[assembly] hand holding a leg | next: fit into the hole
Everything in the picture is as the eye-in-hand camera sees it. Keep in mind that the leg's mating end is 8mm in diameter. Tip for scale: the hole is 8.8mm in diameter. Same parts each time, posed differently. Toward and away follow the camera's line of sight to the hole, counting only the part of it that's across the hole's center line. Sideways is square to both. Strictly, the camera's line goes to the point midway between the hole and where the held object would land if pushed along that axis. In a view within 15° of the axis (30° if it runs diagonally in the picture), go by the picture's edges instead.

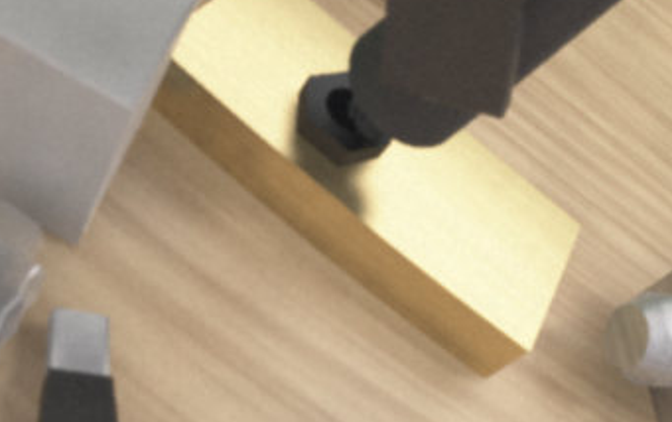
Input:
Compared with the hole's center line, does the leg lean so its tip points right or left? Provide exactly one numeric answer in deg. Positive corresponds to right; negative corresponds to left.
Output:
-8
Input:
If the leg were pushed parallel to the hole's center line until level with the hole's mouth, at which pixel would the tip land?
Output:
(366, 119)
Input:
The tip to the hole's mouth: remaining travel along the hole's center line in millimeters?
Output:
0.8 mm

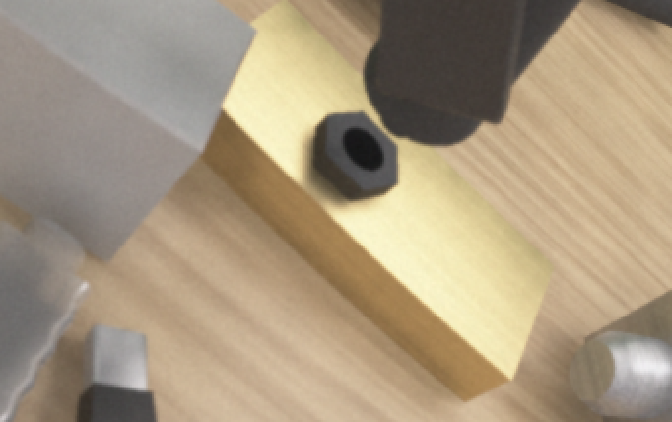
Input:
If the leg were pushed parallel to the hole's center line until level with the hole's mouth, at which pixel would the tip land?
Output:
(364, 150)
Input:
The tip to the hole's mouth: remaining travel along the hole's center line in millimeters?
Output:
10.2 mm

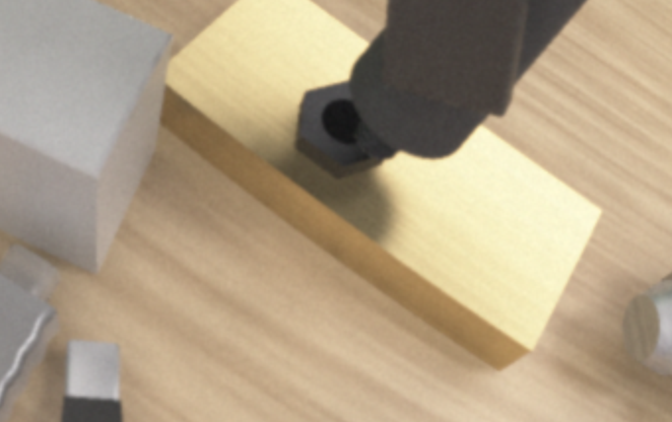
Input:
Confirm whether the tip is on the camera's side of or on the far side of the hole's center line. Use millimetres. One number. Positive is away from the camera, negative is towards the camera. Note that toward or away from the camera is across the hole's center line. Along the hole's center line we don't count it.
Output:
-3.1
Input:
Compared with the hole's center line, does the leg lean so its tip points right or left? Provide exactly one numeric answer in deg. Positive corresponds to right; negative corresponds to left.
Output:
-8
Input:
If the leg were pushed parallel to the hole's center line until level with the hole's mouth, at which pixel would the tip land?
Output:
(369, 152)
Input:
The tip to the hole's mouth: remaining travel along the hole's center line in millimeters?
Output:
3.6 mm
